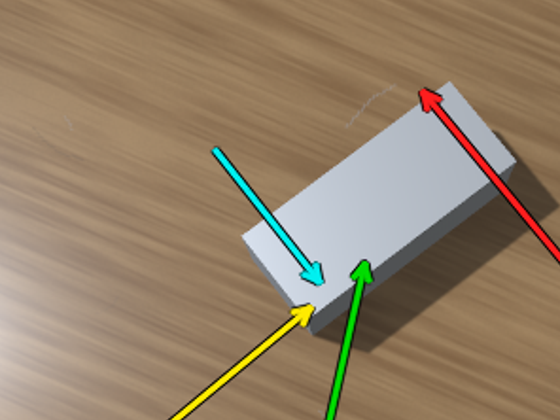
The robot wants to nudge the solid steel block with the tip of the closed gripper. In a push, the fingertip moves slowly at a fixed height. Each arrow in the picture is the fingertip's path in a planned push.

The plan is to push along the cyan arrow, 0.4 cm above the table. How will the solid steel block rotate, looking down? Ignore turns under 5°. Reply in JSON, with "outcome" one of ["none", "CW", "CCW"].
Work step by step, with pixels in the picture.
The push goes from (215, 150) to (319, 281).
In the picture, it goes mostly down.
The center of mass is at (378, 212). Projected to the push's height, it's at (378, 218).
The push's line passes left of the center of mass.
Pushing down, left of the center of mass, turns it counterclockwise.
Answer: {"outcome": "CCW"}
